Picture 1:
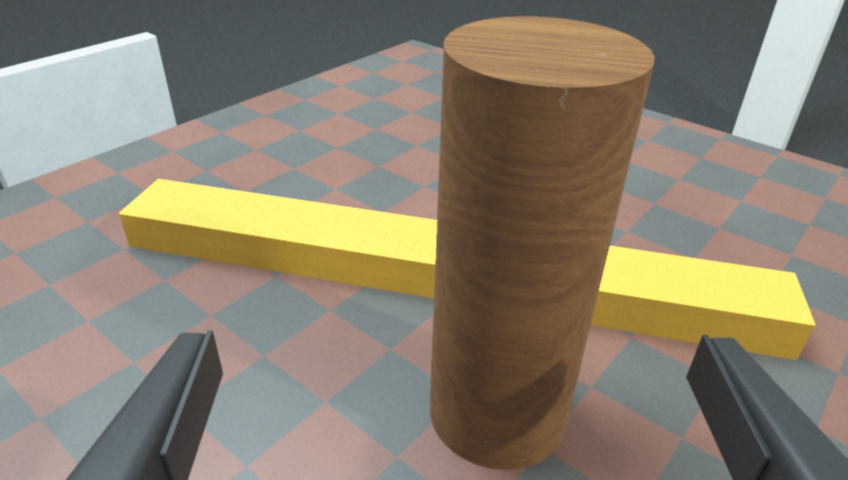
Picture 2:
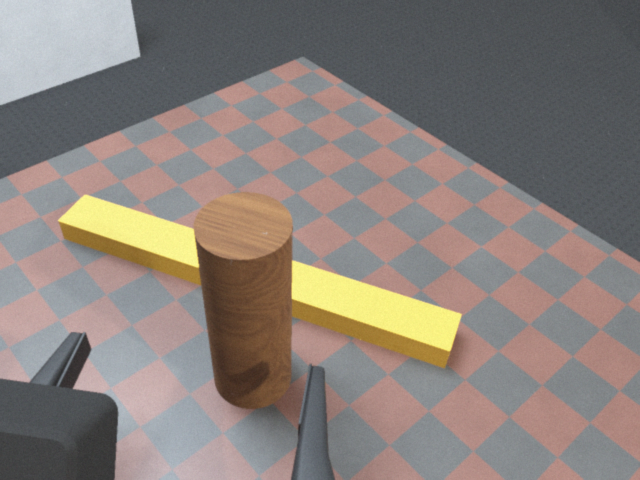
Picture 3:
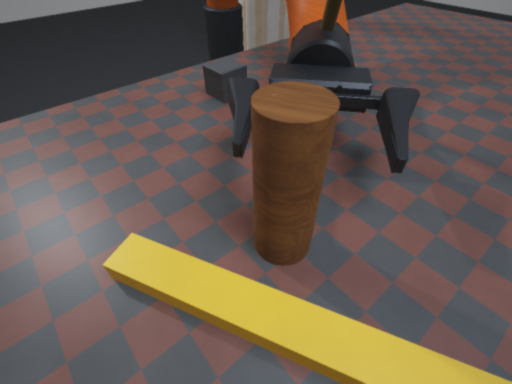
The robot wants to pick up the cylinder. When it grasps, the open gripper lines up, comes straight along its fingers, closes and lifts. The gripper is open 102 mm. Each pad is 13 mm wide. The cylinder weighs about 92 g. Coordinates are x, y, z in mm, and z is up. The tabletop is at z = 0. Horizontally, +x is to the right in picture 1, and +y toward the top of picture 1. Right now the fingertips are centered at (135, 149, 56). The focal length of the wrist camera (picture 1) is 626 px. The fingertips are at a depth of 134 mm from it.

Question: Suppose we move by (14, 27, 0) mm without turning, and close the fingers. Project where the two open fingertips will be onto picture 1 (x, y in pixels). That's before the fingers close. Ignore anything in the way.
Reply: (304, 272) and (710, 276)

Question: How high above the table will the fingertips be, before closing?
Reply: 56 mm

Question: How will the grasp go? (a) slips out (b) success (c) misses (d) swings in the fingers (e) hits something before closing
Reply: b
